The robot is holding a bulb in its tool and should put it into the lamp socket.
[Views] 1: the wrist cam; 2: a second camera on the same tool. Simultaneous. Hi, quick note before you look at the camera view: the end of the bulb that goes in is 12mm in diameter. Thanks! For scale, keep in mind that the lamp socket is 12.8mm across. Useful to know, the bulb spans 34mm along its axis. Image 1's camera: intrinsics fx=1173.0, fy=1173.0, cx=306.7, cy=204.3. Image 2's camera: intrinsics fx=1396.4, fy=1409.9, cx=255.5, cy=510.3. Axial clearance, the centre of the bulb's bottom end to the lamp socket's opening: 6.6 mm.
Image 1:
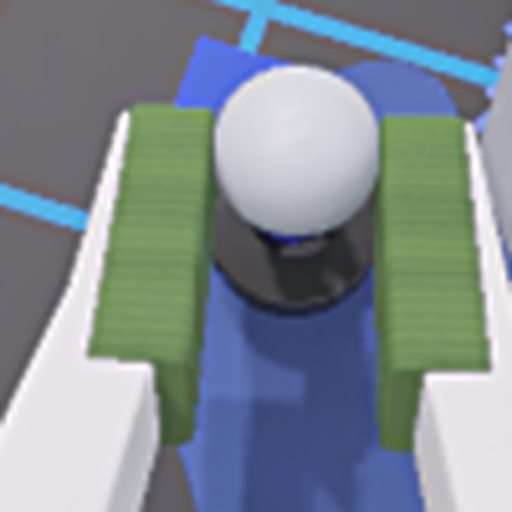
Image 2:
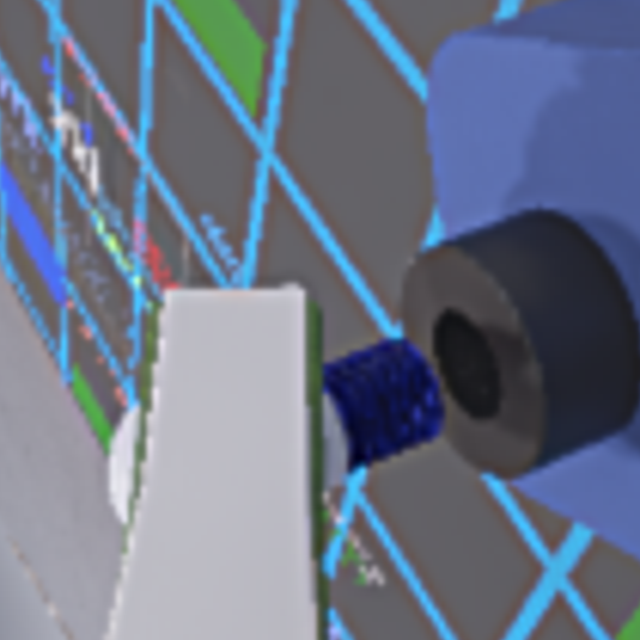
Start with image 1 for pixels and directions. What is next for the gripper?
It's lined up and straight, so push it straight in.
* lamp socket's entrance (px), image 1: [294, 212]
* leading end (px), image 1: [294, 202]
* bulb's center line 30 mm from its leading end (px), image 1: [297, 138]
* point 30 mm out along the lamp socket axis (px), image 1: [296, 153]
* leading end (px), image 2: [414, 388]
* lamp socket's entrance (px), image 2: [466, 366]
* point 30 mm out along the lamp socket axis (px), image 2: [218, 467]
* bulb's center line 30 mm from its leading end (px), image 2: [160, 492]
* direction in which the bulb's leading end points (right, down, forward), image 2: [0.87, -0.37, 0.32]
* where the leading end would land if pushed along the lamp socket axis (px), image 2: [466, 366]
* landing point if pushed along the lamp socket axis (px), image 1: [294, 213]
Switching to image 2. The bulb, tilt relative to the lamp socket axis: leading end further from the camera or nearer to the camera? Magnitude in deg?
0°
